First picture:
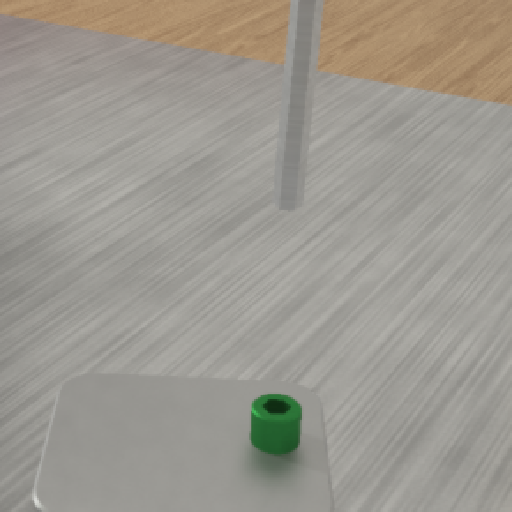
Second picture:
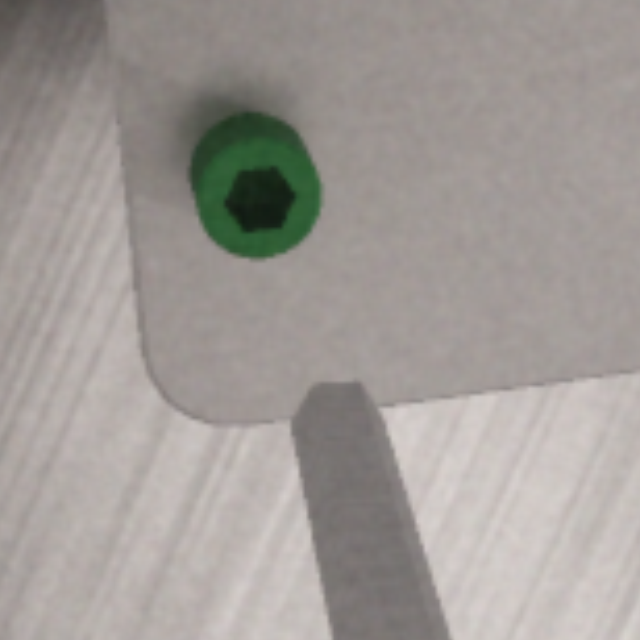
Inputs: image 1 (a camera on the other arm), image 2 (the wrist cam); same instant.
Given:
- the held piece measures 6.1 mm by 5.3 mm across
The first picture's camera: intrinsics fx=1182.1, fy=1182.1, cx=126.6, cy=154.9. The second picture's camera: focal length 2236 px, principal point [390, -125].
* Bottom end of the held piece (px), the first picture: [287, 205]
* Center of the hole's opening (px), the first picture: [276, 406]
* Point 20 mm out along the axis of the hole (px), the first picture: [280, 324]
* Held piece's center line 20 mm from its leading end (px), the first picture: [296, 111]
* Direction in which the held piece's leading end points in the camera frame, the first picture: [-0.04, 0.92, 0.39]
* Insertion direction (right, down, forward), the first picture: [0.00, 0.93, 0.37]
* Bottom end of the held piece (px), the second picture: [336, 419]
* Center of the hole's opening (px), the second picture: [260, 199]
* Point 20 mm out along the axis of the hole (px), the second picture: [287, 278]
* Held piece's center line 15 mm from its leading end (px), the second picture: [361, 518]
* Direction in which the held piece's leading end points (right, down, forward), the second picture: [-0.12, -0.15, 0.98]
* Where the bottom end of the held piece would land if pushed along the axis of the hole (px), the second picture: [260, 199]
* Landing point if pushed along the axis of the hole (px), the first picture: [276, 406]
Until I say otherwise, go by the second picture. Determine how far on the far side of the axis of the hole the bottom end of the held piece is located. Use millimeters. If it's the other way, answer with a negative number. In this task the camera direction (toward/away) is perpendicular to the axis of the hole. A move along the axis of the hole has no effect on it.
0.0
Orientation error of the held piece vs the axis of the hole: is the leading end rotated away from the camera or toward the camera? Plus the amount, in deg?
Away, 1°
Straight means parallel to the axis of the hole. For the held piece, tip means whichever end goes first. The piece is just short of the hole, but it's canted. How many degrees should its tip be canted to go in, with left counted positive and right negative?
+2°
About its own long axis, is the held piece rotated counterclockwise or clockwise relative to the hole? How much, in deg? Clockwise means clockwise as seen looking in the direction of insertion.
Clockwise, 4°
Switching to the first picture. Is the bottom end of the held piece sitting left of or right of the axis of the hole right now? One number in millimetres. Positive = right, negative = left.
0.0
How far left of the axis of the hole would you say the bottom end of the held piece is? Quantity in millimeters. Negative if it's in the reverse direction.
0.0
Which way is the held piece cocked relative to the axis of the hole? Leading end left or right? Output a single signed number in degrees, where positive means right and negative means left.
-2
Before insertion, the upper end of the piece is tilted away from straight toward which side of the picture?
Right
